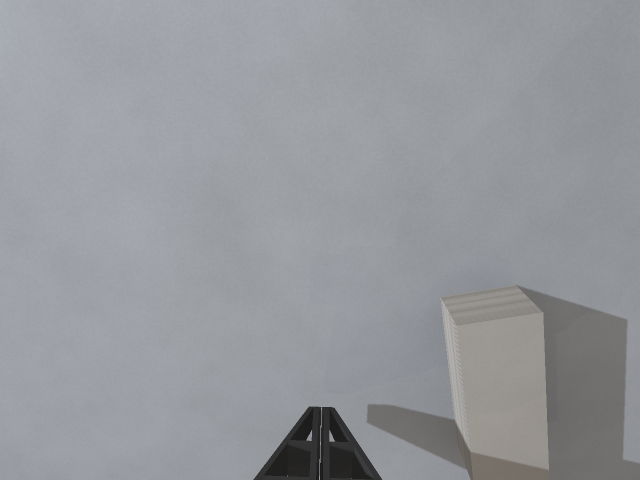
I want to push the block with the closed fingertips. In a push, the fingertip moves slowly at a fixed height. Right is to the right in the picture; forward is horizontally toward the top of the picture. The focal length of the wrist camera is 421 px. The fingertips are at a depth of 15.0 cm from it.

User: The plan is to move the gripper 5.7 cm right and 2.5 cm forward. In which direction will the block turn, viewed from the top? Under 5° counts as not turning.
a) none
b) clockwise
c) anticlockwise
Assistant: b

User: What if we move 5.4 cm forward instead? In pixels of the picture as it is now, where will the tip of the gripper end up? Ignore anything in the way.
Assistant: (321, 278)
